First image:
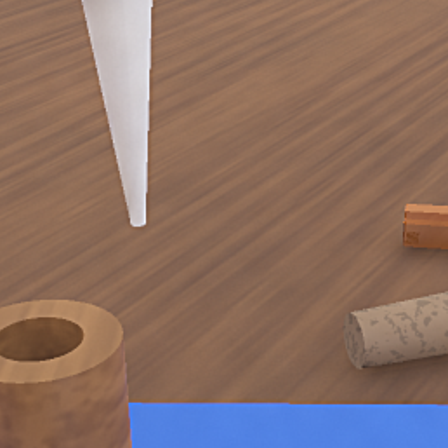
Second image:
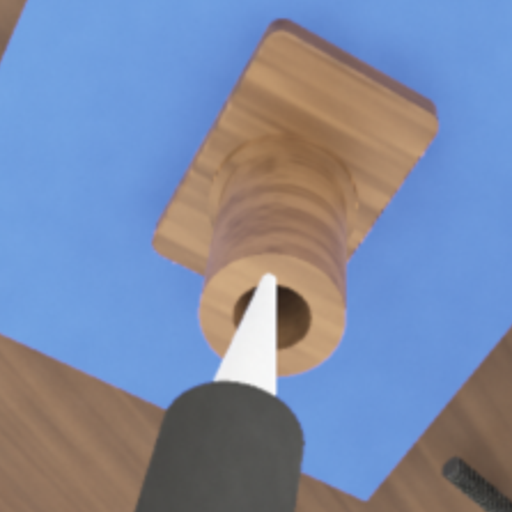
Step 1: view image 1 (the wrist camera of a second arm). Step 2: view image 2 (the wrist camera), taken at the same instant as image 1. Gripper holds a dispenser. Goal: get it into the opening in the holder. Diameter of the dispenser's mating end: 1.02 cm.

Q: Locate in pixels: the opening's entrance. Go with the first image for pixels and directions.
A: (38, 338)
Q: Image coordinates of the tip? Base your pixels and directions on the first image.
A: (138, 224)
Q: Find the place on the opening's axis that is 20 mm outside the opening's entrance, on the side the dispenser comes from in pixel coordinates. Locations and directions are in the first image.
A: (23, 211)
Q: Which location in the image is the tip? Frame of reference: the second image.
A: (269, 280)
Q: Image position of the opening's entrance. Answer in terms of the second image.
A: (272, 317)
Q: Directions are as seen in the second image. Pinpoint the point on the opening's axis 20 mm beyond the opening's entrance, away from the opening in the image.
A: (265, 390)
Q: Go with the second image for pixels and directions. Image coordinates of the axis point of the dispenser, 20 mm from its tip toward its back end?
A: (251, 358)
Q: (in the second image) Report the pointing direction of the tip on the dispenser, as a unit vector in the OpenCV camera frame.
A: [0.11, -0.60, 0.79]
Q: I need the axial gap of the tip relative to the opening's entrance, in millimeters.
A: 14.8
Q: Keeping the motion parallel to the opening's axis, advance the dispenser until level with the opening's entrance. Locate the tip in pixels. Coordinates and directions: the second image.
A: (274, 230)
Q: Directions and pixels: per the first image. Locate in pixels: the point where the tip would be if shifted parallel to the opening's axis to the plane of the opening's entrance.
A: (144, 314)
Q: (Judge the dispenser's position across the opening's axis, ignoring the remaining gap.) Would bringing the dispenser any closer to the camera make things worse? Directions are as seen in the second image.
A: Yes
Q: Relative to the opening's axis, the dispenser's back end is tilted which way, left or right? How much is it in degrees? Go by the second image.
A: 4° left
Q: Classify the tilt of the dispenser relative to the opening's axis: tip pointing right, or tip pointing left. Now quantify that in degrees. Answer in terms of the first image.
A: 1° right
